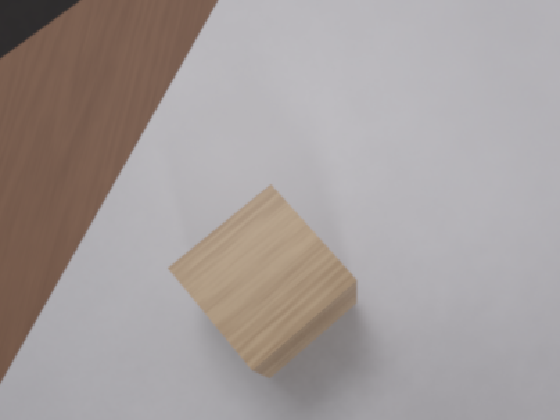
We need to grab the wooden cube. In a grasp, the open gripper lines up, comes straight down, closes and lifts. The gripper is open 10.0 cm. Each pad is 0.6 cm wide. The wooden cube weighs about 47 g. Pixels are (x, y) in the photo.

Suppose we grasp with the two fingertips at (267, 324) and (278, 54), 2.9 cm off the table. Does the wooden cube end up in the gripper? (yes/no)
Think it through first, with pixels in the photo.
Way in: a finger hits the wooden cube at (270, 326).
Answer: no
